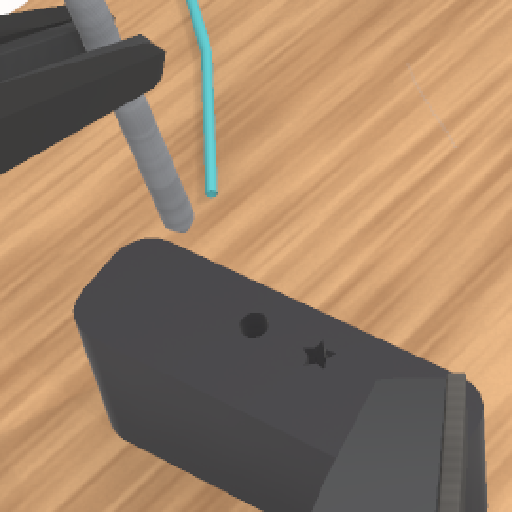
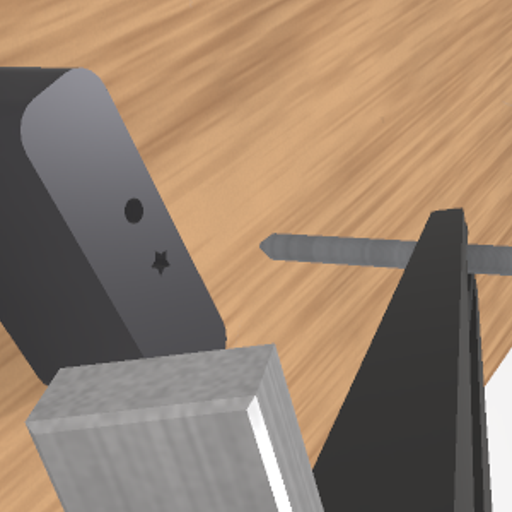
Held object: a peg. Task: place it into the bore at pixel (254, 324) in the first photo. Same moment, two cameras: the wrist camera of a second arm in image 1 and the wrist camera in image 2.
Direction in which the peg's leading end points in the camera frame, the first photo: [0.11, 0.65, 0.76]
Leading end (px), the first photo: (183, 229)
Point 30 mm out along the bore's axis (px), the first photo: (231, 219)
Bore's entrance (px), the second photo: (134, 210)
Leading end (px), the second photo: (262, 245)
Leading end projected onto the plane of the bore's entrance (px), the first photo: (216, 361)

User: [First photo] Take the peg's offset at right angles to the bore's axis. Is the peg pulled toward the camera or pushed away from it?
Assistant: pulled

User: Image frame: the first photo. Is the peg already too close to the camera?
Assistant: Yes
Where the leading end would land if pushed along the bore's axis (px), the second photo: (103, 234)
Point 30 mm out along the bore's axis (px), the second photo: (257, 218)
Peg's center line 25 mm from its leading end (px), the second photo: (371, 252)

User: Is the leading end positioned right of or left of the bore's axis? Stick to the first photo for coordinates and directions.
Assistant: Left

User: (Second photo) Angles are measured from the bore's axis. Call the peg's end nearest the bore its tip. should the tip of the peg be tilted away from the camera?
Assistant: no

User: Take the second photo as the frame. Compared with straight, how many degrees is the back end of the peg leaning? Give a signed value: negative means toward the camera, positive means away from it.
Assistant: -6°
